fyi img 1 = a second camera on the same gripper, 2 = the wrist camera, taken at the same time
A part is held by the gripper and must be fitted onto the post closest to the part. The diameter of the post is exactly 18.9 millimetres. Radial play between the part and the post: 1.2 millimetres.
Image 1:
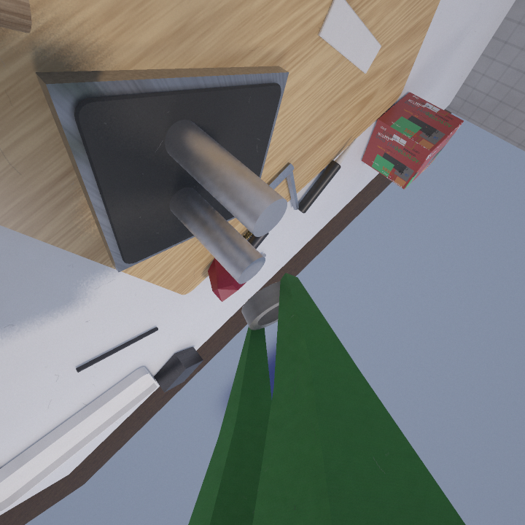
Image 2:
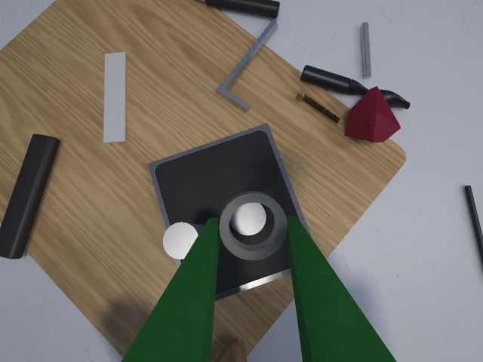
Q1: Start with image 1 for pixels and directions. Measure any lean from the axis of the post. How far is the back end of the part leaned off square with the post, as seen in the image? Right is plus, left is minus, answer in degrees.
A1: -12.9°

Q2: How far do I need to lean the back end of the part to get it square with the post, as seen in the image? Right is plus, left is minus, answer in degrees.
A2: 12.9°

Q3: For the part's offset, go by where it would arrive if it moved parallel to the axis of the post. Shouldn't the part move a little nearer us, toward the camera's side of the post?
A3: No

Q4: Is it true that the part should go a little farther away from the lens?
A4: Yes

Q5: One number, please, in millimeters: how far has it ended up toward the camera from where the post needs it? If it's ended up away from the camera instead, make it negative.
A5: +1 mm

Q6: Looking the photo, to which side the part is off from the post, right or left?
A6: Left

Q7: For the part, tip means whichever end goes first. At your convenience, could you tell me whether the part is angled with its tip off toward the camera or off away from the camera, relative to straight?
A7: Away

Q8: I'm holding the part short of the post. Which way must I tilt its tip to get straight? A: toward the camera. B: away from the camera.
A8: A
